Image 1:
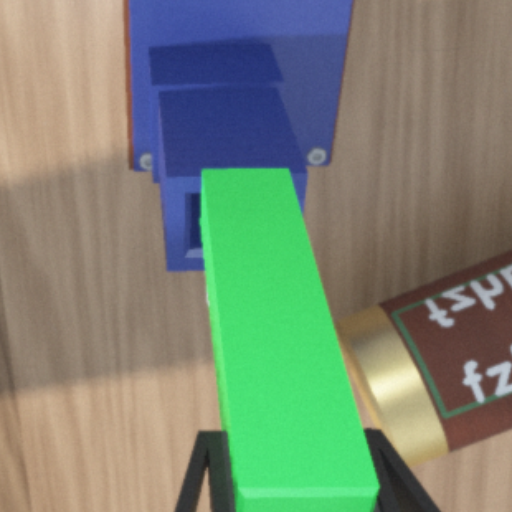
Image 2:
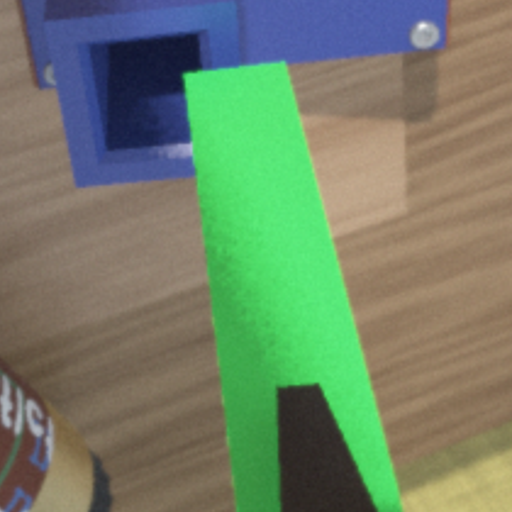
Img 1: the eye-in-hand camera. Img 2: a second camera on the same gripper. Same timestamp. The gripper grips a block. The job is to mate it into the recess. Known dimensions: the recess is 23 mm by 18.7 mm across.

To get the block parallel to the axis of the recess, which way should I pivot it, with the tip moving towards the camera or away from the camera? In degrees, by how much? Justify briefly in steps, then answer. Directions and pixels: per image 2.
Tip at x=238, y=117
50 mm back along its center line: x=278, y=333
If it were straight, that would be at x=268, y=343
The difference has a component of 8.7 px towards the camera
At about 5.26 px/mm, that's 8.7 / 5.26 = 1.7 mm
Its tail end leans asin(1.7 / 50) = 2° that way, so its tip points away from the camera
=> 2° towards
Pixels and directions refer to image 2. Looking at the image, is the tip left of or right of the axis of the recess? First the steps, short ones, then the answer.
Tip at x=238, y=117, recess at x=150, y=100
Gap along the axis ≈ 6.5 mm
Pushed straight in, it lands at x=235, y=94
Its miss has a component of 84.4 px right
Scale that way ≈ 5.83 px/mm
Offset = 84.4 / 5.83 = 14.5 mm
=> right
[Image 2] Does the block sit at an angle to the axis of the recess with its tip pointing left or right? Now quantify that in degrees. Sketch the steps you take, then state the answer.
Tip at x=238, y=117
50 mm back along its center line: x=278, y=333
If it were straight, that would be at x=268, y=343
The difference has a component of 9.8 px right
At about 7.69 px/mm, that's 9.8 / 7.69 = 1.3 mm
Its tail end leans asin(1.3 / 50) = 1° that way, so its tip points left
=> 1° left
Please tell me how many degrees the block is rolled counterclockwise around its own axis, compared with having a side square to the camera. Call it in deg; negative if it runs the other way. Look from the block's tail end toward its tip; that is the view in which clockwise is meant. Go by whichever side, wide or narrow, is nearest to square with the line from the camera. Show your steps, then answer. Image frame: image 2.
Across its tip, its midline runs from x=195, y=122 to x=281, y=112
Square to the camera, that would run from x=195, y=124 to x=281, y=109
So it's rolled about 5° clockwise
=> -5
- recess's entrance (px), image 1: x=234, y=224
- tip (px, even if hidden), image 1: x=243, y=194
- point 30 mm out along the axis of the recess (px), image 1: x=250, y=304
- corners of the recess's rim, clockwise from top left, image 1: x=191, y=197, x=280, y=194, x=274, y=250, x=190, y=253
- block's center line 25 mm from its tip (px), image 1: x=255, y=258
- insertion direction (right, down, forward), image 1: [-0.04, -0.57, 0.82]
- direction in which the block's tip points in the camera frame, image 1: [0.00, -0.55, 0.83]
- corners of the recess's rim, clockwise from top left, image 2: x=87, y=50, x=199, y=38, x=210, y=147, x=106, y=157
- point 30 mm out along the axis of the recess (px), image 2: x=154, y=215
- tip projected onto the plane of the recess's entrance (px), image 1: x=239, y=179
